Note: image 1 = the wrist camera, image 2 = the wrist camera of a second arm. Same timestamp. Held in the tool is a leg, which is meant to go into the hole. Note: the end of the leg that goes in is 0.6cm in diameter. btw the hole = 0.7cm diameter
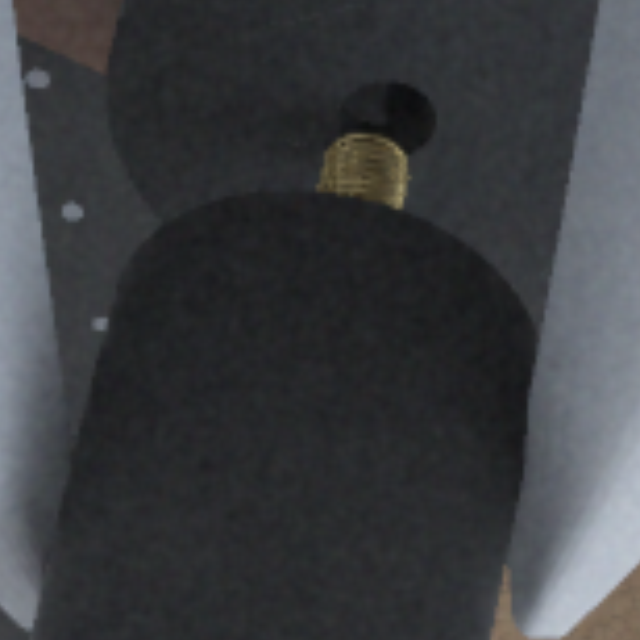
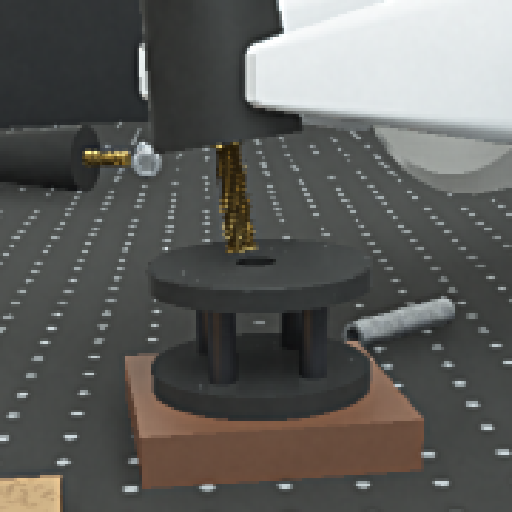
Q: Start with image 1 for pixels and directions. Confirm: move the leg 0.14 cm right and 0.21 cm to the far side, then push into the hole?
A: No. That move goes the wrong way. Tilt the leg's rear end 9.4° right, pivoting on its leading end. Move the leg 0.14 cm right and 0.21 cm to the near side. Then push it straight in.
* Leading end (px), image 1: [367, 163]
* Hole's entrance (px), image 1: [386, 121]
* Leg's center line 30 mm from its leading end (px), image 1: [291, 502]
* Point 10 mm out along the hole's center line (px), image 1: [391, 212]
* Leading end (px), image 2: [241, 250]
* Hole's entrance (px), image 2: [255, 261]
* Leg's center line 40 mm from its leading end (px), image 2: [210, 17]
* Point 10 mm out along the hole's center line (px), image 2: [255, 205]
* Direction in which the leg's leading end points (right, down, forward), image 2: [0.15, 0.96, 0.22]
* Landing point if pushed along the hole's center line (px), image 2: [241, 262]
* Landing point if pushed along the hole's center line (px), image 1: [367, 145]

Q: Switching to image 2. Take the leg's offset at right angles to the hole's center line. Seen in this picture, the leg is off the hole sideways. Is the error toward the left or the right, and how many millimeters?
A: Toward the left, 2.5 mm

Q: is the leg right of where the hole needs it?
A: no
